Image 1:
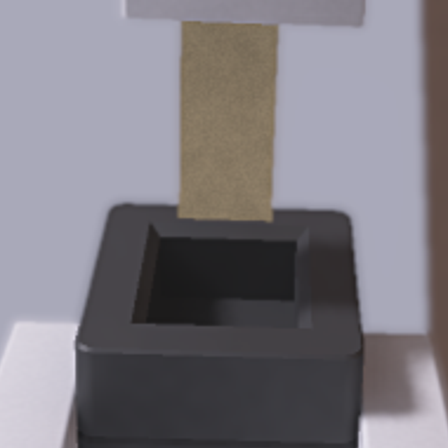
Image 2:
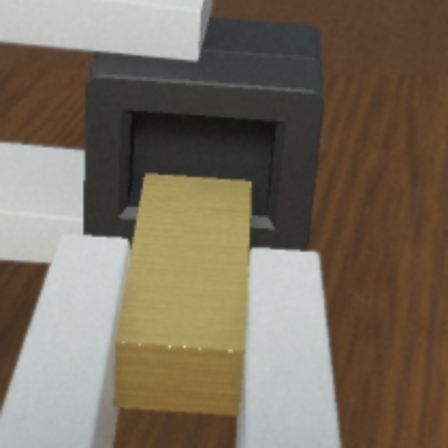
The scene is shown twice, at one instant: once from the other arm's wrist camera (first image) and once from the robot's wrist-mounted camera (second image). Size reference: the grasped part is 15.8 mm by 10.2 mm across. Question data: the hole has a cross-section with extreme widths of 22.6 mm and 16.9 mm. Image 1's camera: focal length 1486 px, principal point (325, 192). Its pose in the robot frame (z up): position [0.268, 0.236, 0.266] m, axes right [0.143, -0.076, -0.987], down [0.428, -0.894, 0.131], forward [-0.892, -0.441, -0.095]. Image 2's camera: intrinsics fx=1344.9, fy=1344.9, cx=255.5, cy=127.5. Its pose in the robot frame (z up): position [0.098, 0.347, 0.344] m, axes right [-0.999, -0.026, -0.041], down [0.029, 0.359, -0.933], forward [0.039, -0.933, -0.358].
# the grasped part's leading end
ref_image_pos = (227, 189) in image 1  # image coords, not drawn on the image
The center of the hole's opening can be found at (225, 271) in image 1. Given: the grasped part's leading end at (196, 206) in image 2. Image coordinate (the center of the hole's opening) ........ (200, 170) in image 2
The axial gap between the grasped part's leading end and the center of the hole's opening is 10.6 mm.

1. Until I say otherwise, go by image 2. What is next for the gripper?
It's lined up and straight, so guide it straight in.
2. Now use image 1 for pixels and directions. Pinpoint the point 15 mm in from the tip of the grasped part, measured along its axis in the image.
(230, 65)
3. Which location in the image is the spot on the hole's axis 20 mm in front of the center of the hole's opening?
(229, 113)
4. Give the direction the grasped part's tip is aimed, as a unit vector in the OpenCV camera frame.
[-0.05, 0.91, 0.42]
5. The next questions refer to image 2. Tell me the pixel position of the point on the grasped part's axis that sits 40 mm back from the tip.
(178, 375)
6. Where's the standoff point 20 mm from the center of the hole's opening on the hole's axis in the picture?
(192, 240)
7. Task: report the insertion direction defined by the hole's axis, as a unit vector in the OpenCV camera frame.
[0.02, -0.47, 0.88]
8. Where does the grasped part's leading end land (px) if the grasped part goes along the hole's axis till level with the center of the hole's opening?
(200, 170)
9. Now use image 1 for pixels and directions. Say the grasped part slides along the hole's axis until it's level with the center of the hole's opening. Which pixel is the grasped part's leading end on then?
(225, 271)
